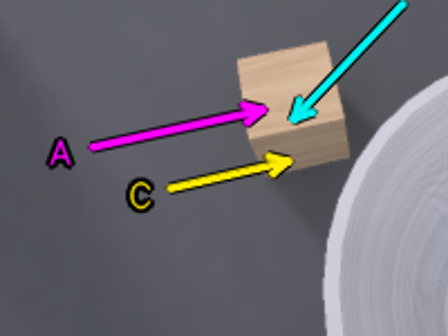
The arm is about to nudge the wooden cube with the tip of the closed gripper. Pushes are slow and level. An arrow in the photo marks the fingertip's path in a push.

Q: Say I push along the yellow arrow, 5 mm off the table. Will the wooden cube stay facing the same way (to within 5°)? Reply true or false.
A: false
